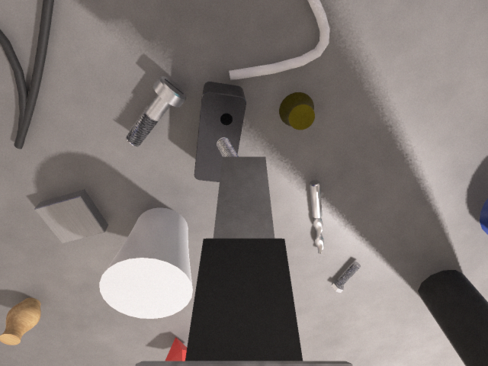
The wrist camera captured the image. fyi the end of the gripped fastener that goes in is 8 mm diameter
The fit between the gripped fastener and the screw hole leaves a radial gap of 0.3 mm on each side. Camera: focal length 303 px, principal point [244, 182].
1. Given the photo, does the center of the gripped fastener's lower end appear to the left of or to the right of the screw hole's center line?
left
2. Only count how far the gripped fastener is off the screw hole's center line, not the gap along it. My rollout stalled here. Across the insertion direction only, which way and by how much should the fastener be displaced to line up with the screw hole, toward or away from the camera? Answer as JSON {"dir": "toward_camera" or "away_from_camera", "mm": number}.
{"dir": "toward_camera", "mm": 1.7}
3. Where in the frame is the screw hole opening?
[226, 119]
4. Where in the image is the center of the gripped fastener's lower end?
[222, 142]
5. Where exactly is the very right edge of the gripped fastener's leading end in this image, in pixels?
[229, 141]
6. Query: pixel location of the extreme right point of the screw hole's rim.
[232, 119]
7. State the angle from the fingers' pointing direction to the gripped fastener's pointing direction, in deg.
20.4 degrees
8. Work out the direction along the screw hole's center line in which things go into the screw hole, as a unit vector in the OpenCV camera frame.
[-0.07, -0.52, 0.85]
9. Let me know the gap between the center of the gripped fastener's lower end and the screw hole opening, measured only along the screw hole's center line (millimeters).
35.6 mm
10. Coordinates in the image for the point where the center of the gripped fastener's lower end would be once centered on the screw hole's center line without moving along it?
[227, 140]
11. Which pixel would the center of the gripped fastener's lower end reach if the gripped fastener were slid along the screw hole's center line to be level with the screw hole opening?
[222, 121]
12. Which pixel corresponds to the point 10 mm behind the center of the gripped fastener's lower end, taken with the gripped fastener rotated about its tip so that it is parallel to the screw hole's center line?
[223, 150]
